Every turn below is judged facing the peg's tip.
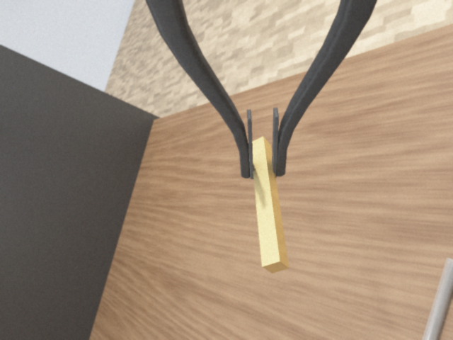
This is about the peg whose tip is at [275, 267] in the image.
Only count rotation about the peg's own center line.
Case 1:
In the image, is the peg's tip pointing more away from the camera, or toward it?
Toward
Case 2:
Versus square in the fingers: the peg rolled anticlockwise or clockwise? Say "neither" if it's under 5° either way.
Anticlockwise
